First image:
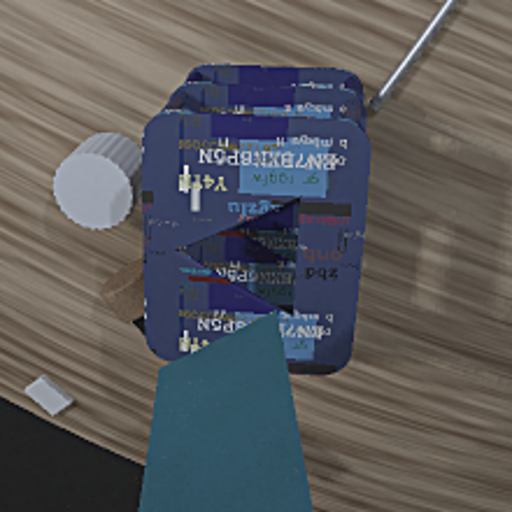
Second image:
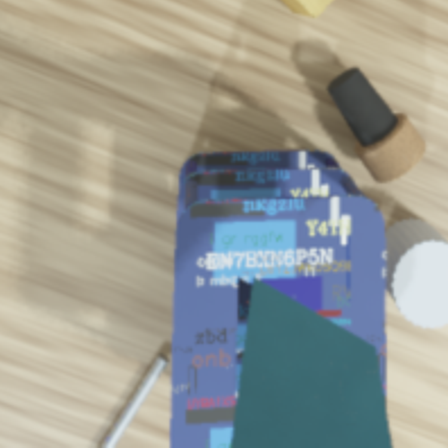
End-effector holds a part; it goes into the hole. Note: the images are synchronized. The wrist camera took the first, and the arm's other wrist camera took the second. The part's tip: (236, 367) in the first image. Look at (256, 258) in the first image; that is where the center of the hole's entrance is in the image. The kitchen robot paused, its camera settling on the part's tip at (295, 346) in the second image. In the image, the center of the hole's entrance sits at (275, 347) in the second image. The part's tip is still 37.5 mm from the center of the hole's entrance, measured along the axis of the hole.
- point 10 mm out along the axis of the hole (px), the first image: (252, 272)
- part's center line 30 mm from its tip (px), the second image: (294, 424)
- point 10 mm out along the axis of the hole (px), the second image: (279, 363)
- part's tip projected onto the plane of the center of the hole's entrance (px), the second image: (278, 288)
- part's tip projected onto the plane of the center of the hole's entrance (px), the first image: (252, 304)
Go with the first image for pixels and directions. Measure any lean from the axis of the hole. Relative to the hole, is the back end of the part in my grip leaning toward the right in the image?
Yes
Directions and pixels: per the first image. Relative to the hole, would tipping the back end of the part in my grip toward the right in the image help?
No
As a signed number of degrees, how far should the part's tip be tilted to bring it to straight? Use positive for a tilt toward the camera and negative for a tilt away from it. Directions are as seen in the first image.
+7.1°
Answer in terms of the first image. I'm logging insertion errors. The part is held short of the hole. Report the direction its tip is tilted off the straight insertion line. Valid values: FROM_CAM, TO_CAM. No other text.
FROM_CAM
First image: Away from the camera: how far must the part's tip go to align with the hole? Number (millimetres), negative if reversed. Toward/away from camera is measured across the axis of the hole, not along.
-18.6
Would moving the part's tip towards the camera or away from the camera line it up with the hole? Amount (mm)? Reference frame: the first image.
towards, 18.6 mm
